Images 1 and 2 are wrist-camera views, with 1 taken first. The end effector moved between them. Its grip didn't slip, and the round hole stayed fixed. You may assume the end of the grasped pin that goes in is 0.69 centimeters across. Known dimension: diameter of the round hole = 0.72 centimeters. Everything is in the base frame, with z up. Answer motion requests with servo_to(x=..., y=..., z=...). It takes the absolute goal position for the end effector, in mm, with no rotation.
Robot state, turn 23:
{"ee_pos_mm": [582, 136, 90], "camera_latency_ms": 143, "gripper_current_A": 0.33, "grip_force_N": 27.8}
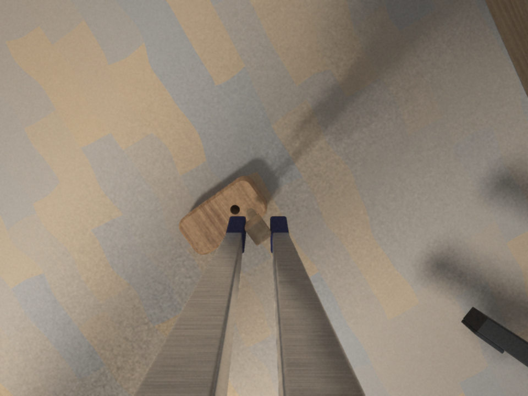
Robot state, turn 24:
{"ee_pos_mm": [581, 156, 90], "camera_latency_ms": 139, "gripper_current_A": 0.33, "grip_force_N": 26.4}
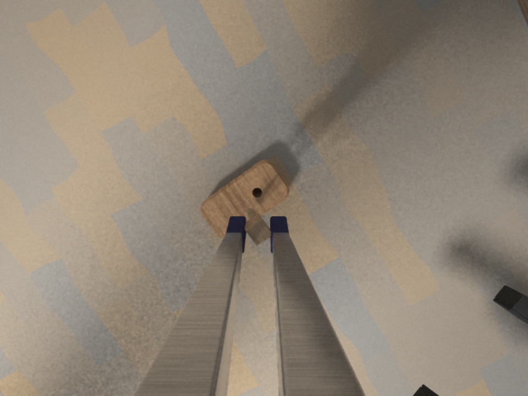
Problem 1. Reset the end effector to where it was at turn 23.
servo_to(x=582, y=136, z=90)
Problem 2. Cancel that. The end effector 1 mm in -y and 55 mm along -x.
servo_to(x=526, y=155, z=90)
